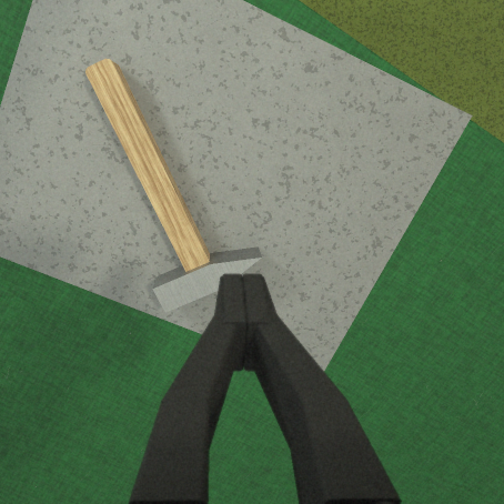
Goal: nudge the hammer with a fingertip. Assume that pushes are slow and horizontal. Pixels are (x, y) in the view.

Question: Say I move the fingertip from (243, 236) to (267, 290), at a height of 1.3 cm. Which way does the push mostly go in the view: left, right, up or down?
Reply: down

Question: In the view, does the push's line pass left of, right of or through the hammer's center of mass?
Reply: Right of it

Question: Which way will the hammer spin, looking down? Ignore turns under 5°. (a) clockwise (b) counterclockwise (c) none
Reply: a
